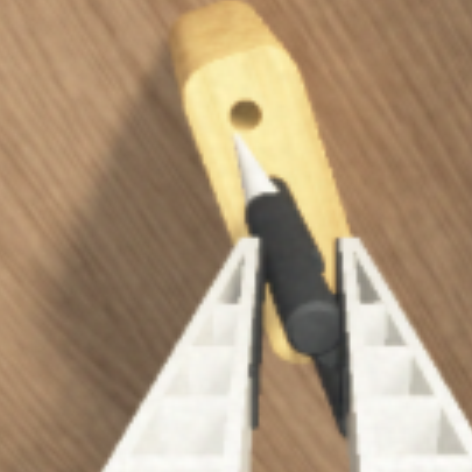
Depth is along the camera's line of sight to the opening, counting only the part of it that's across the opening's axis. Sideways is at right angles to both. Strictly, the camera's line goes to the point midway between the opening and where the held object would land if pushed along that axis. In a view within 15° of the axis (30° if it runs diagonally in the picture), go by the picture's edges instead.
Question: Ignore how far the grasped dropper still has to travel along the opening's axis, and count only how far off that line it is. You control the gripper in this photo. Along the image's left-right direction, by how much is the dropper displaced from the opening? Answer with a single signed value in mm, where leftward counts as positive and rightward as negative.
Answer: +4.4 mm
